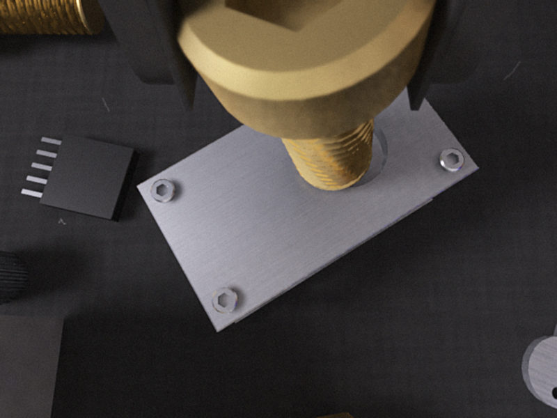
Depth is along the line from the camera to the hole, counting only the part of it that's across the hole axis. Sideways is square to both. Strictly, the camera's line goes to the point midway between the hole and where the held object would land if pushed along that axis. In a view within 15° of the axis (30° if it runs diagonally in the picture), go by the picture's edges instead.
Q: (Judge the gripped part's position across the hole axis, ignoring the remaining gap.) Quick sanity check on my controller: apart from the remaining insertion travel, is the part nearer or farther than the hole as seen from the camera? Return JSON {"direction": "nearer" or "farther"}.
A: {"direction": "nearer"}

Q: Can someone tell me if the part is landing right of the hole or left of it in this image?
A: It's landing left of it.

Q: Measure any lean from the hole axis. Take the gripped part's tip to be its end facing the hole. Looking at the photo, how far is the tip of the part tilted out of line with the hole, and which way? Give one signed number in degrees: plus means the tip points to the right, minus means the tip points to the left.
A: 10°

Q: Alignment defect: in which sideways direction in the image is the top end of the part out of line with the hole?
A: Left

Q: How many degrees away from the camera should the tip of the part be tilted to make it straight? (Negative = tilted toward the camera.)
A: -4°
